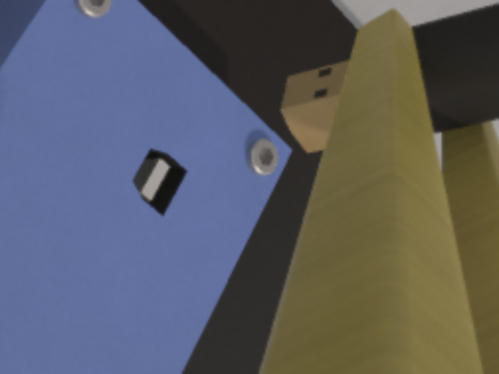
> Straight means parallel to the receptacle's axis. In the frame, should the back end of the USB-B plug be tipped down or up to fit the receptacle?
down

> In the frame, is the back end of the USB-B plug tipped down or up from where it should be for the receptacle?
up

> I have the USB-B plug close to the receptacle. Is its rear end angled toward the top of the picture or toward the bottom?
Top

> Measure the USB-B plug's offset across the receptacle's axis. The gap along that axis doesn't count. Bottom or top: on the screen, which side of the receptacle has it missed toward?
top

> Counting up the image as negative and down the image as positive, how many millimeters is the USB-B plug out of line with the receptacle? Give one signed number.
-7.6 mm

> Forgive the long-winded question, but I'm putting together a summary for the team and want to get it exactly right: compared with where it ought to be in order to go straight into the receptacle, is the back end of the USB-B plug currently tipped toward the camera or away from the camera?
Away

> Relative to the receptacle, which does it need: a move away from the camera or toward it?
away
